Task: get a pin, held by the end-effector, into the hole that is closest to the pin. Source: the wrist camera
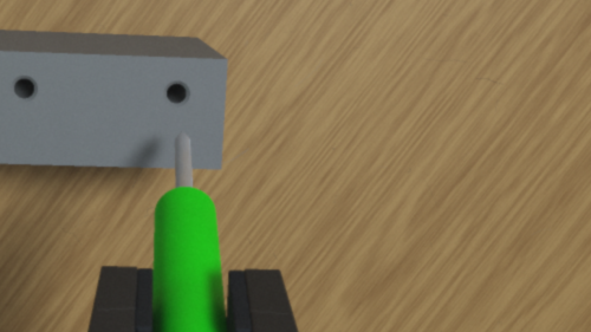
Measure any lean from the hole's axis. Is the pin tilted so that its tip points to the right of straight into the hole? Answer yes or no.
yes
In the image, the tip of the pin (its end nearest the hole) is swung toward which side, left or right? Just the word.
right
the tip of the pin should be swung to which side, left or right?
left
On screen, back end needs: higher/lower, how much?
Higher, 13°
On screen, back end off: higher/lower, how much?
Lower, 13°
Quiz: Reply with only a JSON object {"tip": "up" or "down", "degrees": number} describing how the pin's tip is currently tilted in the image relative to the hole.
{"tip": "up", "degrees": 13}
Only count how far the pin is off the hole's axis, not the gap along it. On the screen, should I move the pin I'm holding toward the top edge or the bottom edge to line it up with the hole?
top
